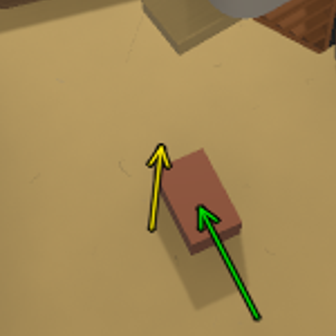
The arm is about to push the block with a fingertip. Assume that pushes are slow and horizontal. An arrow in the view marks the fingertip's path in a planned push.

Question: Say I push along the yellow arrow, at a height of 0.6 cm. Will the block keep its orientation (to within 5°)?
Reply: No.
